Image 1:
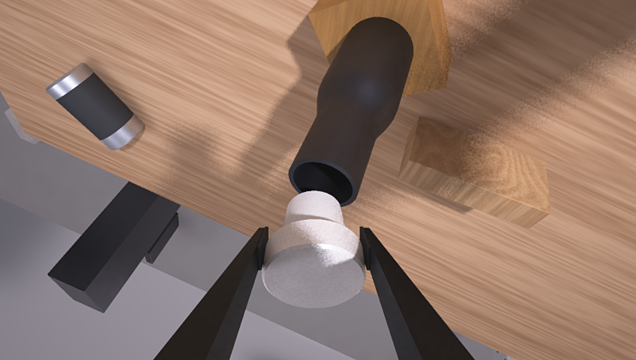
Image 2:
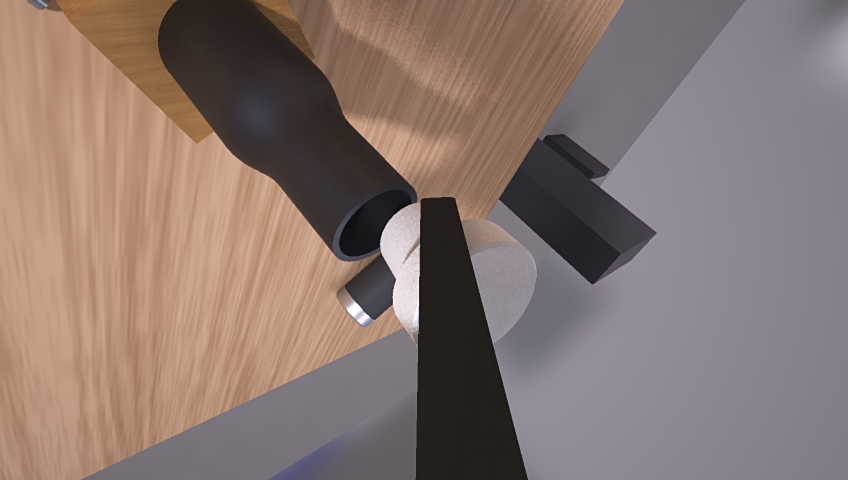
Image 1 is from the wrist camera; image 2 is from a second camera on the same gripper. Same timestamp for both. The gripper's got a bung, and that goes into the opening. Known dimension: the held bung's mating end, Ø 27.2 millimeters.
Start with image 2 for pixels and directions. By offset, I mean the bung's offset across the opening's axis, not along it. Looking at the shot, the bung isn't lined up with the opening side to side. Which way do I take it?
Left
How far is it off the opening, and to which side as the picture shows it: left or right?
6.5 mm to the right
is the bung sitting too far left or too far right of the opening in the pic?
too far right
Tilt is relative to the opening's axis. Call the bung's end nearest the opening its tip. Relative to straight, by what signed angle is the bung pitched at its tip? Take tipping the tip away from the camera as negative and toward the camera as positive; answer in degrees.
-22°
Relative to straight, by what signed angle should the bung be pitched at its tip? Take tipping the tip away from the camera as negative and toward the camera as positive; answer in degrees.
+22°
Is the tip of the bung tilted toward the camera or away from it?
away
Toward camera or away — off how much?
4.7 mm away from the camera.
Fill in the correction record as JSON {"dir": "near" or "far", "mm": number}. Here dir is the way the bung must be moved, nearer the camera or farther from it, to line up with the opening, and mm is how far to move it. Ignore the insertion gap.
{"dir": "near", "mm": 4.7}
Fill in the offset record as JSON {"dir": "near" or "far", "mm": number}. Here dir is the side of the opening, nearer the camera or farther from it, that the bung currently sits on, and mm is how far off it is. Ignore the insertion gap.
{"dir": "far", "mm": 4.7}
